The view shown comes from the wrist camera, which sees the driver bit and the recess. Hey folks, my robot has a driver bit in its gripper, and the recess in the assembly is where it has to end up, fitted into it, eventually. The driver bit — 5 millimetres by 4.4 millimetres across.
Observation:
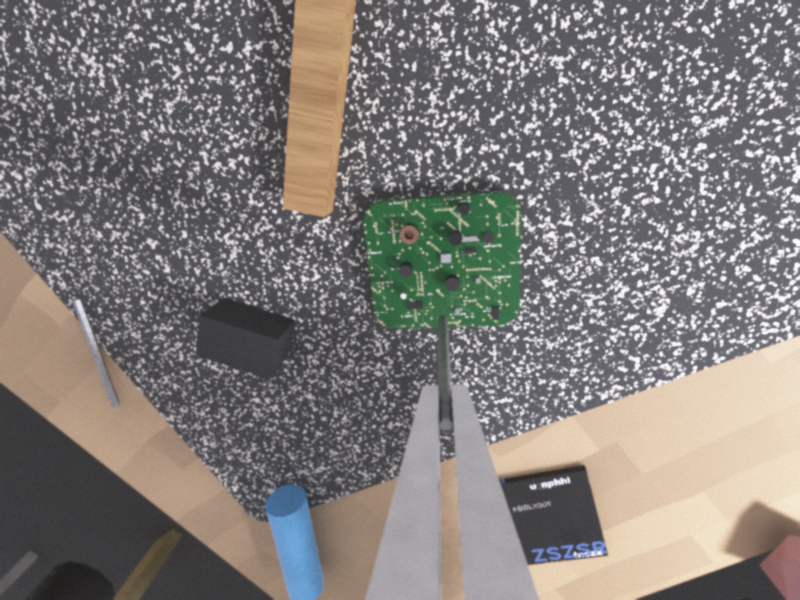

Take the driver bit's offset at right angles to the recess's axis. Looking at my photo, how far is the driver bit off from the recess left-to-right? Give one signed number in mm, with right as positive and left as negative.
+24.8 mm
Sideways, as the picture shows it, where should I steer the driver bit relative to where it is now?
Further left
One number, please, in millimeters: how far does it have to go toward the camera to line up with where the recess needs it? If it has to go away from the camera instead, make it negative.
+36.7 mm
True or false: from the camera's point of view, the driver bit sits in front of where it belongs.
False
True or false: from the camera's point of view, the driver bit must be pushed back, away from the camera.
False
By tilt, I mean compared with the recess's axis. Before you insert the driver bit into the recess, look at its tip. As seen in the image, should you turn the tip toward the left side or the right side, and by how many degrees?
The right side, 2 degrees
